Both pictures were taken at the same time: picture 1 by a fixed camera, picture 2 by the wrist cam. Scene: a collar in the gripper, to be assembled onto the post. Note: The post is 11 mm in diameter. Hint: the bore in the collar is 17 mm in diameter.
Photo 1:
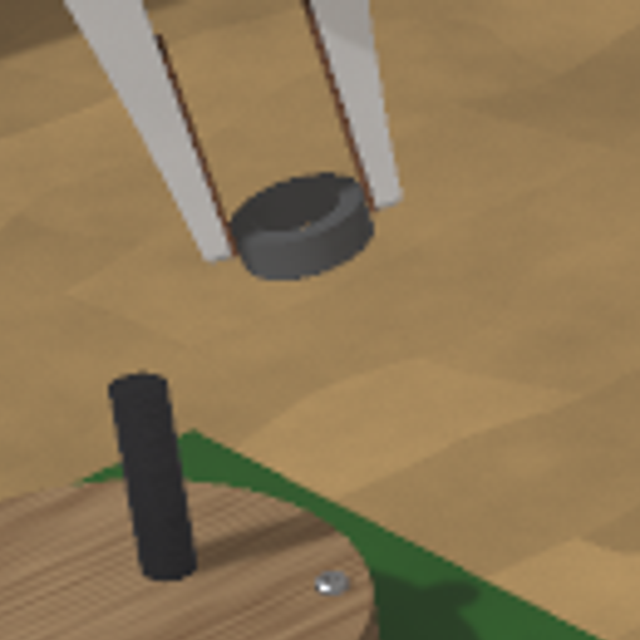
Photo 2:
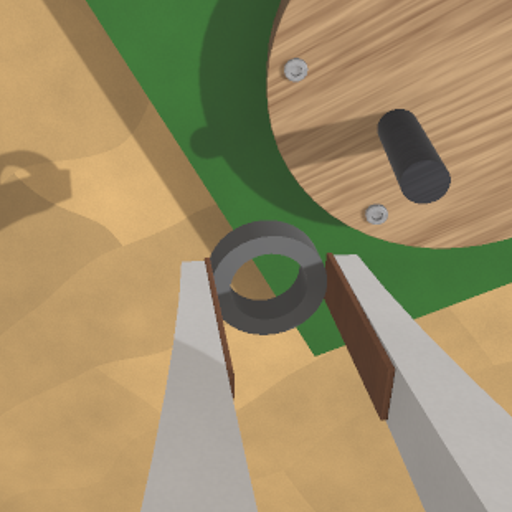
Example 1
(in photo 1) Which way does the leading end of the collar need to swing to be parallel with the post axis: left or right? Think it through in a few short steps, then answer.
Leading end at (309, 245)
10 mm back along its center line: (292, 196)
If it were straight, that would be at (302, 194)
The difference has a component of 10.2 px left
At about 5.44 px/mm, that's 10.2 / 5.44 = 1.9 mm
Its tail end leans asin(1.9 / 10) = 11° that way, so its leading end points right
Answer: left
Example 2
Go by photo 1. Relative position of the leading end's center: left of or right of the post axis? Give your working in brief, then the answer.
Leading end at (309, 245), post at (138, 386)
Gap along the axis ≈ 15.1 mm
Pushed straight on, it lands at (318, 321)
Its miss has a component of 188.6 px right
Scale that way ≈ 5.39 px/mm
Offset = 188.6 / 5.39 = 35.0 mm
Answer: right
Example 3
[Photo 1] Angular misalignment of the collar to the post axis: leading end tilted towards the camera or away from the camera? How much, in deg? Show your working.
If it were straight, the collar would be seen about 66° from end-on
It's seen about 65° from end-on
Its tail end leans 66 - 65 = 1° towards the camera, so its leading end points away from the camera
Answer: 1° away
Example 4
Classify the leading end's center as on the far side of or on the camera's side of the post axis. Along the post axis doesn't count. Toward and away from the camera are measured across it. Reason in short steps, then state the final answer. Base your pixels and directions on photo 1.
Photo 1: leading end at (309, 245), post at (138, 386)
Photo 2: leading end at (262, 269), post at (425, 182)
Let g be the gap along the axis, d the offset away from photo 1's camera, and s the offset to the right in photo 1
s ≈ 35.0 mm
In photo 1 it looks 21.5 mm out along the axis: 0.9 g + 0.44 d - 0.01 s = 21.5
In photo 2 it looks -39.5 mm across the axis (right is positive): -0.56 d - 0.83 s = -39.5
Solving: g = 15.2 mm, d = 18.7 mm
Answer: far side
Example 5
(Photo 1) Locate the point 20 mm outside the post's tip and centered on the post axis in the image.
(120, 284)
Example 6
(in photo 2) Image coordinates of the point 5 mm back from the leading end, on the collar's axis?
(266, 280)
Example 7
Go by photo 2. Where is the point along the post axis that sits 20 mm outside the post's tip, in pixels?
(445, 222)
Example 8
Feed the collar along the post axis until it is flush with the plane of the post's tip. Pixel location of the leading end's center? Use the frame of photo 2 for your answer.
(263, 237)
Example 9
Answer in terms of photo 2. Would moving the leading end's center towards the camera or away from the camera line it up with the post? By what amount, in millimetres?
6.4 mm towards
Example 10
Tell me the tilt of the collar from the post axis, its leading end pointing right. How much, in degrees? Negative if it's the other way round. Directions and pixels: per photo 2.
-10
